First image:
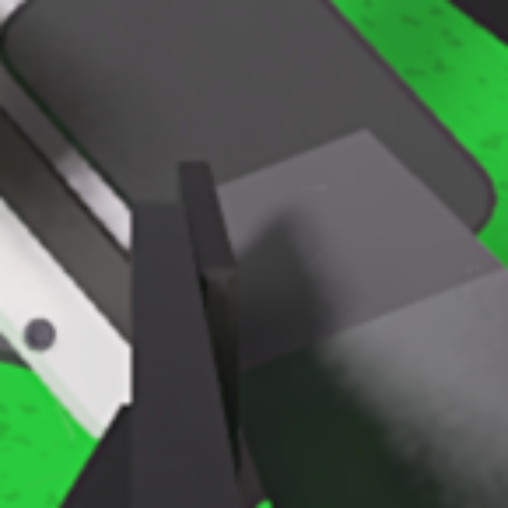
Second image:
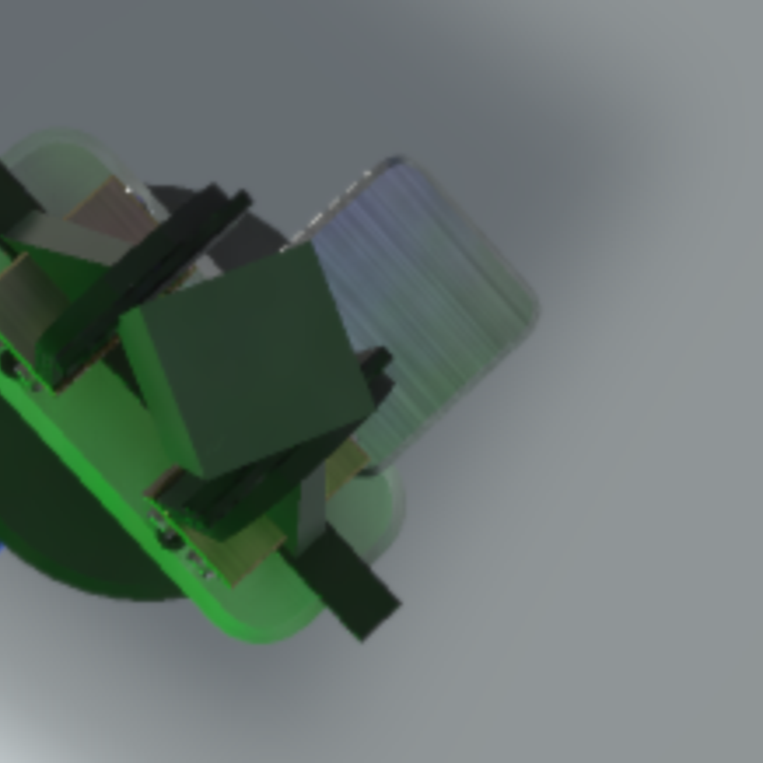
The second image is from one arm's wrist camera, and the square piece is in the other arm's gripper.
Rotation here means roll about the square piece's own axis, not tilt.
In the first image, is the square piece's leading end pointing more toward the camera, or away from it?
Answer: Away

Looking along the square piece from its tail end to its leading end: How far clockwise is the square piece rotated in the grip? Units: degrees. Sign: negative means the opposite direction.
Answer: -21
